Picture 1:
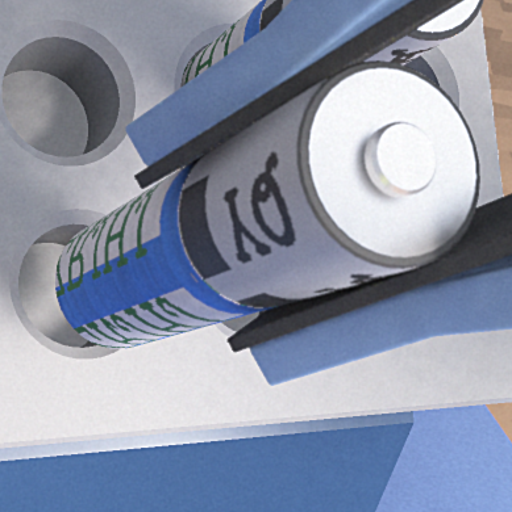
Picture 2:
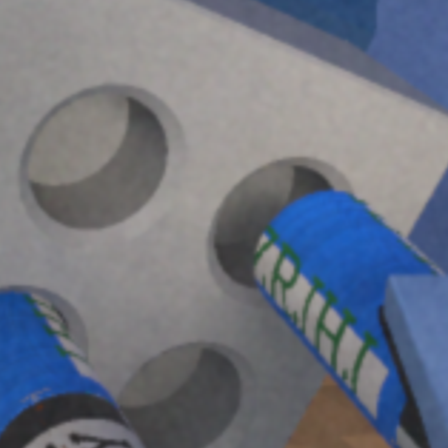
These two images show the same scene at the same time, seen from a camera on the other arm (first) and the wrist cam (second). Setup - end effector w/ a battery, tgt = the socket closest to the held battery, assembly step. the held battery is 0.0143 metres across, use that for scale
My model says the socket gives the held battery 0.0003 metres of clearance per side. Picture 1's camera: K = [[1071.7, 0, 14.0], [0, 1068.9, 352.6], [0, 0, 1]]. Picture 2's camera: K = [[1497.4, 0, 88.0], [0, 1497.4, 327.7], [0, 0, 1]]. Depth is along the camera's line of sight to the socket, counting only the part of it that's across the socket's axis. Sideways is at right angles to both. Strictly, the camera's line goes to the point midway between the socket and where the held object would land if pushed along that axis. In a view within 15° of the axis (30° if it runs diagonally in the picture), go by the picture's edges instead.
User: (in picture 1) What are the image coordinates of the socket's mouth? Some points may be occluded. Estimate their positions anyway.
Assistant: [82, 283]

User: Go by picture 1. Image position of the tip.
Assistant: [114, 285]

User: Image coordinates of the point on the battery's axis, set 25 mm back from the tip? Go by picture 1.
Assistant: [219, 239]

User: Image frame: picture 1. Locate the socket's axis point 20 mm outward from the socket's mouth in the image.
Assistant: [146, 253]

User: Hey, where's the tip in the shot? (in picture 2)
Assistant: [317, 252]

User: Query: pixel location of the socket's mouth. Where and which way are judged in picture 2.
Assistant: [283, 234]

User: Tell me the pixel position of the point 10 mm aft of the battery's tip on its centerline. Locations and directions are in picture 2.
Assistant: [360, 297]

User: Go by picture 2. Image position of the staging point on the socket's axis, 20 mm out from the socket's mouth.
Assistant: [371, 321]

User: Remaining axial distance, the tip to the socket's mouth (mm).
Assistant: 8.1 mm

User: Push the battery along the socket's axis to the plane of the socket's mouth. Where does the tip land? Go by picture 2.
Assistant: [283, 220]

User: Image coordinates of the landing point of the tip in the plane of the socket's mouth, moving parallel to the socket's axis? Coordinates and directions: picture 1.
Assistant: [90, 295]

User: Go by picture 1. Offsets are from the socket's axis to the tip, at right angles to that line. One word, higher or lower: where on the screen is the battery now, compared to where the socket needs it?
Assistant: lower

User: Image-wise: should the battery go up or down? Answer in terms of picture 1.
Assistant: Up

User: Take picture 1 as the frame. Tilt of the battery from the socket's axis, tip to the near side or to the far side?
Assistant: near side

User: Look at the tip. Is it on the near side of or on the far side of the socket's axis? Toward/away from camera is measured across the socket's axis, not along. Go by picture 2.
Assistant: near side

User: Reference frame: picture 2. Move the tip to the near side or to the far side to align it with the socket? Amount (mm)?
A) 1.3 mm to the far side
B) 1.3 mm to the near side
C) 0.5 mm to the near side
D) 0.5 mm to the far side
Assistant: A
